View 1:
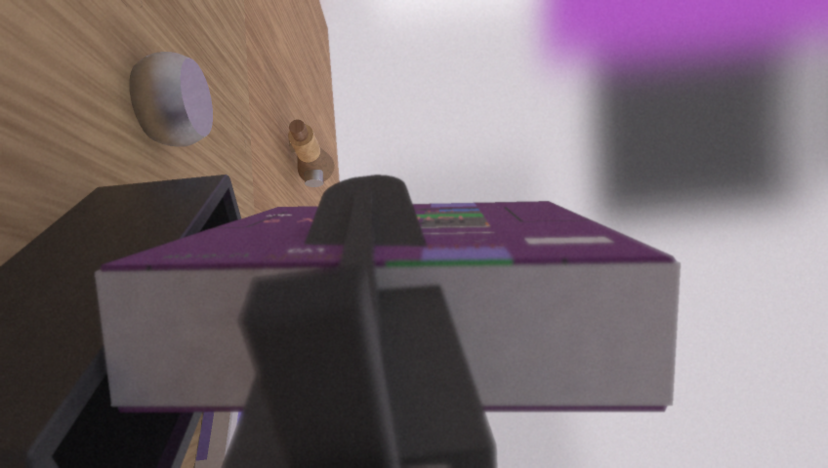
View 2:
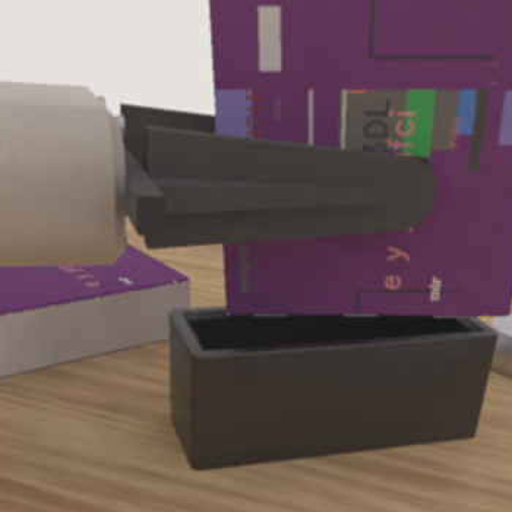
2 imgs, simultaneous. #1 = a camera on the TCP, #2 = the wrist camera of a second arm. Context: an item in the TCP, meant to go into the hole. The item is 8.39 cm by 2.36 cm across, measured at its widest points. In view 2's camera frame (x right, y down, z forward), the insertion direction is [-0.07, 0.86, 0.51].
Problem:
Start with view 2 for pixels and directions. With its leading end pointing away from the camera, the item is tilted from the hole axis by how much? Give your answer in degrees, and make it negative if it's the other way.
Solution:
+4
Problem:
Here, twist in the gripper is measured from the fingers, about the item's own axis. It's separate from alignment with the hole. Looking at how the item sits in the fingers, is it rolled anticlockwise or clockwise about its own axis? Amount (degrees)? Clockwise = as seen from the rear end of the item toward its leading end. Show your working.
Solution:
Across its leading end, its midline runs from (231, 299) to (499, 301)
Square in the fingers, that would run from (236, 319) to (483, 282)
So it's rolled about 20° clockwise
Answer: Clockwise, 20°
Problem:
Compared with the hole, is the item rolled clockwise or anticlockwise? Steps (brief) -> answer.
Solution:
Across its leading end, its midline runs from (231, 299) to (499, 301)
Matched to the hole, that would run from (235, 319) to (483, 282)
So it's rolled about 20° clockwise
Answer: Clockwise
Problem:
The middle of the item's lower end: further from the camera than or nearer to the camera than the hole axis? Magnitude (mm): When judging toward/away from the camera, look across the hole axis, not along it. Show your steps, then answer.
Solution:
View 2: leading end at (365, 300), hole at (335, 321)
View 1: leading end at (220, 275), hole at (192, 325)
Let g be the gap along the axis, d the offset away from view 2's camera, and s the offset to the right in view 2
s ≈ 8.3 mm
In view 2 it looks 7.4 mm out along the axis: 0.93 g + 0.37 d - 0.01 s = 7.4
In view 1 it looks -11.0 mm across the axis (down is positive): -0.98 d - 0.2 s = -11.0
Solving: g = 4.3 mm, d = 9.5 mm
Answer: Further, 9.5 mm
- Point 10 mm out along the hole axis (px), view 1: (237, 321)
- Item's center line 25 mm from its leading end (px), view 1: (325, 274)
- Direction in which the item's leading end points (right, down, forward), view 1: [-1.00, 0.02, 0.05]
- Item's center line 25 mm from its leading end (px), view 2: (369, 221)
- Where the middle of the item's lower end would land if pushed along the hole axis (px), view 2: (363, 313)
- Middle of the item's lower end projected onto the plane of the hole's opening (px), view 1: (202, 277)
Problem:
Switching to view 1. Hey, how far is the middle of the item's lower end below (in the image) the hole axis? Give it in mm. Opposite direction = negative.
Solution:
-10.7
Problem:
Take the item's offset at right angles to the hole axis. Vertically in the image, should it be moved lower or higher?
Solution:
Lower
